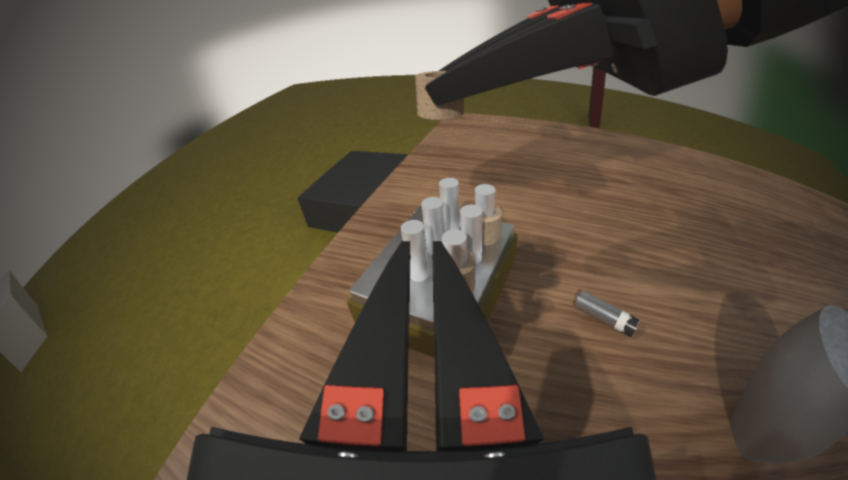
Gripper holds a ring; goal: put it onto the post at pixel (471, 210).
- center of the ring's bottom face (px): (440, 113)
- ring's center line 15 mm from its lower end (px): (439, 86)
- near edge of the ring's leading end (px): (440, 120)
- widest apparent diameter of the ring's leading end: 46 px
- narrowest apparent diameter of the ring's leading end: 13 px
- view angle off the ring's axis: 73°
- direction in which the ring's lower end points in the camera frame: [0.05, 0.77, 0.64]
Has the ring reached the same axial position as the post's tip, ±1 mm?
no
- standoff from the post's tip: 63.1 mm
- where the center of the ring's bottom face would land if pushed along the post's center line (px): (448, 210)
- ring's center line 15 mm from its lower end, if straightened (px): (438, 86)
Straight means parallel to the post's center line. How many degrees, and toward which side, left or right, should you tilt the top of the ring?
3 degrees, left
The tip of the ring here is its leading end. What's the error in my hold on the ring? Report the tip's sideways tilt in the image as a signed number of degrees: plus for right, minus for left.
-3°
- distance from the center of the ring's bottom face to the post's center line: 14.5 mm
